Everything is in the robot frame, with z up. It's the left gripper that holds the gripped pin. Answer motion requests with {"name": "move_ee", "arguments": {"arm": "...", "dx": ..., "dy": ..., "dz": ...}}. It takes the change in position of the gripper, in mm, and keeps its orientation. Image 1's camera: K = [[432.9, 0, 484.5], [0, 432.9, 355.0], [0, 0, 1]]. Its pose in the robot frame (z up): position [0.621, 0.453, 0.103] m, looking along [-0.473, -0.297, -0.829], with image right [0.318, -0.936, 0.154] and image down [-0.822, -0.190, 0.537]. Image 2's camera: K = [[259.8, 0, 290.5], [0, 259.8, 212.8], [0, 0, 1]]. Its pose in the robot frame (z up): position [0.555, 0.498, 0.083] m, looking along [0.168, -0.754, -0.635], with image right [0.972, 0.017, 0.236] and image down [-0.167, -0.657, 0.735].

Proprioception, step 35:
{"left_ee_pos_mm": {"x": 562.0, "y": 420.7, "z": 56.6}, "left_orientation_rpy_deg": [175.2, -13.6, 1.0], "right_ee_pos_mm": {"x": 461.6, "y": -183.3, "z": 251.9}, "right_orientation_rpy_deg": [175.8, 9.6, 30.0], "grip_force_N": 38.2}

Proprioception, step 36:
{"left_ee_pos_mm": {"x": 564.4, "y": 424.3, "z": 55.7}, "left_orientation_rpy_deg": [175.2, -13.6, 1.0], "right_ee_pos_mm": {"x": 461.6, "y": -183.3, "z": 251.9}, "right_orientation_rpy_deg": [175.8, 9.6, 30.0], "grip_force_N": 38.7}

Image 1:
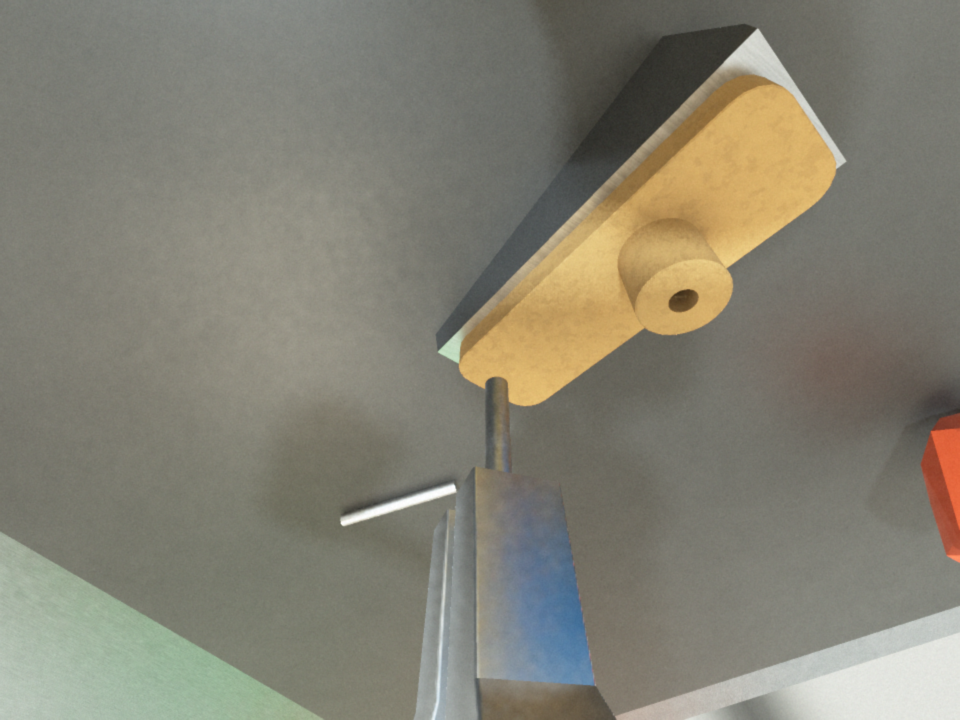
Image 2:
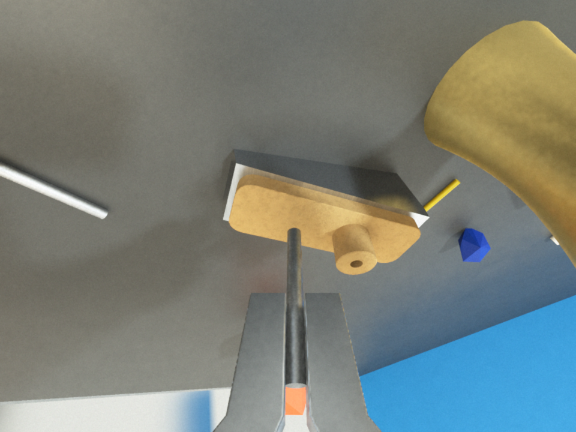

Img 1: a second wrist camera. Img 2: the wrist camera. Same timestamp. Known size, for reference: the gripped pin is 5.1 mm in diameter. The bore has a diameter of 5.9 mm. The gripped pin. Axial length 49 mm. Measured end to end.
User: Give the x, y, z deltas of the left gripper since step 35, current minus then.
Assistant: {"x": 2.4, "y": 3.6, "z": -0.9}
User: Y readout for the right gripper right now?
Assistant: -183.3 mm
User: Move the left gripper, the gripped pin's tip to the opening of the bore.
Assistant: {"name": "move_ee", "arguments": {"arm": "left", "dx": 30.3, "dy": -29.6, "dz": 3.3}}
